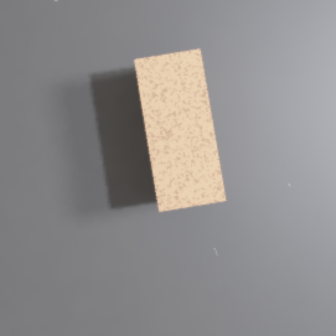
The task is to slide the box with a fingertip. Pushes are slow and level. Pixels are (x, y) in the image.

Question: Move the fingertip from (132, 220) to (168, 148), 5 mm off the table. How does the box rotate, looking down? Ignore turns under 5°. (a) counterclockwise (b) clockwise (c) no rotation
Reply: a
